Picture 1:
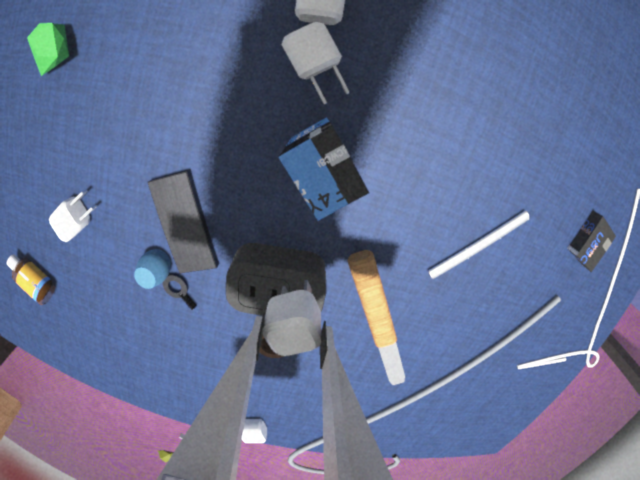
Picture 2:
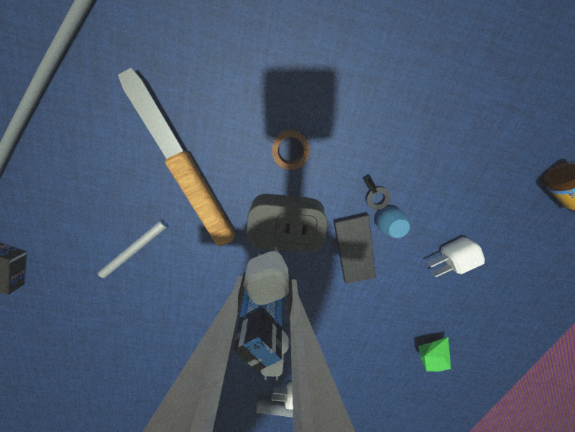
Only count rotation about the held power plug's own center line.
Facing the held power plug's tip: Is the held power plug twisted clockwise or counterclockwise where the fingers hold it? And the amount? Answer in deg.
29 deg clockwise
